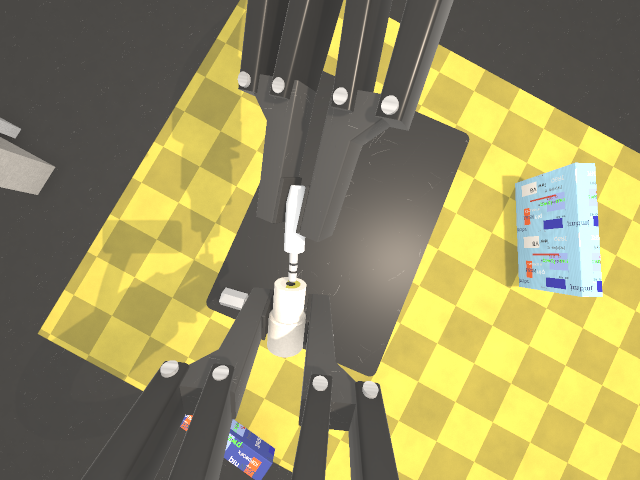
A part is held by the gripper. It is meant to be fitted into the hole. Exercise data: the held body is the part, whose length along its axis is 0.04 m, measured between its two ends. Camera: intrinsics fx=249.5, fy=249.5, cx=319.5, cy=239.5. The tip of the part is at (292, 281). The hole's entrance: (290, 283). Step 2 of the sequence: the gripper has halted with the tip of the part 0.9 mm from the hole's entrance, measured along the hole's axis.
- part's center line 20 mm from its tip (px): (295, 236)
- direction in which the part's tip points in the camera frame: [-0.08, 0.96, 0.27]
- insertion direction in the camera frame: [-0.11, 0.95, 0.28]
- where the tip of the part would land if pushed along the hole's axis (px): (292, 282)
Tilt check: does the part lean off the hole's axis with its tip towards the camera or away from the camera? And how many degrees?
1° towards
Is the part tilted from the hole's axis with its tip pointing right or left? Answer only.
right
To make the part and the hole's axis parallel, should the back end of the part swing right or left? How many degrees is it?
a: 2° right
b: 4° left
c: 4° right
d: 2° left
a
